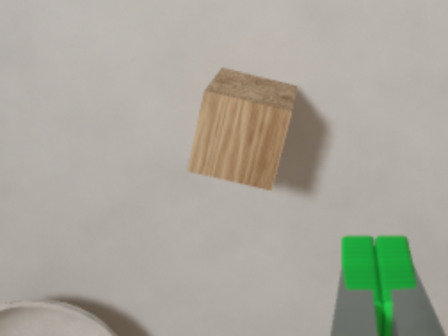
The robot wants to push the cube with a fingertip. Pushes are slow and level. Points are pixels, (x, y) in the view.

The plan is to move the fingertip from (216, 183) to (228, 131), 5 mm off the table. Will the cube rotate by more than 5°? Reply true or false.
true
